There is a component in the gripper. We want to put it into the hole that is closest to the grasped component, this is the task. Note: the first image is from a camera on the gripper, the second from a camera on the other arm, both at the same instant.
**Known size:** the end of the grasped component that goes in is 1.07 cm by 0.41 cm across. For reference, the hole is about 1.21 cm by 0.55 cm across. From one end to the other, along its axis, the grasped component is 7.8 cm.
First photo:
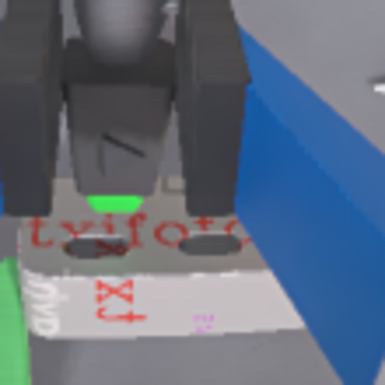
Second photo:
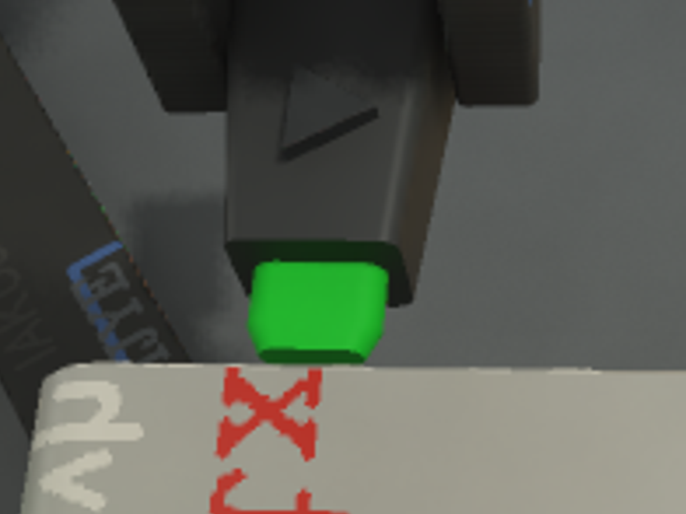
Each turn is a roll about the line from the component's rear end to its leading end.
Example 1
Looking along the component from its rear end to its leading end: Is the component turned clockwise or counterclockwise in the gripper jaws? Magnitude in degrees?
0 degrees
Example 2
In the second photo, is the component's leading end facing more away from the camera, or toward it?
toward
